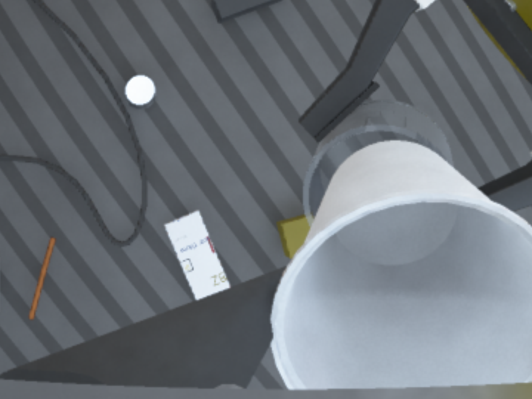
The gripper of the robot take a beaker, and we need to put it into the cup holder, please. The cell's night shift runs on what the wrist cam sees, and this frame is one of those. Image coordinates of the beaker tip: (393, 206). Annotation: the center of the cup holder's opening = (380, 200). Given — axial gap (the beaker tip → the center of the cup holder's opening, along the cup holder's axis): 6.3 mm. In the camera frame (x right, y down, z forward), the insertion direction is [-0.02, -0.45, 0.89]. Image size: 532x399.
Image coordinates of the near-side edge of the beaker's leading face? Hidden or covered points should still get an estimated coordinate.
(399, 140)
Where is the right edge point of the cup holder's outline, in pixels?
(452, 206)
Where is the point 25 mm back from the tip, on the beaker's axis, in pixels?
(402, 243)
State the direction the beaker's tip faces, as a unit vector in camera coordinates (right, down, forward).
[-0.12, -0.44, 0.89]
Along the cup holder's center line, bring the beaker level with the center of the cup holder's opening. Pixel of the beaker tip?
(394, 198)
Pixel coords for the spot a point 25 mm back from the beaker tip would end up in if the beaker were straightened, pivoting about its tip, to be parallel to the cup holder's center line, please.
(391, 244)
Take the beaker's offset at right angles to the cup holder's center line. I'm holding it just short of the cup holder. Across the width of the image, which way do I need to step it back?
To the left.
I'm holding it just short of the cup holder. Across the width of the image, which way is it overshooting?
To the right.
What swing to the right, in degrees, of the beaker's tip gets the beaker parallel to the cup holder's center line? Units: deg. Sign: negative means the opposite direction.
+6
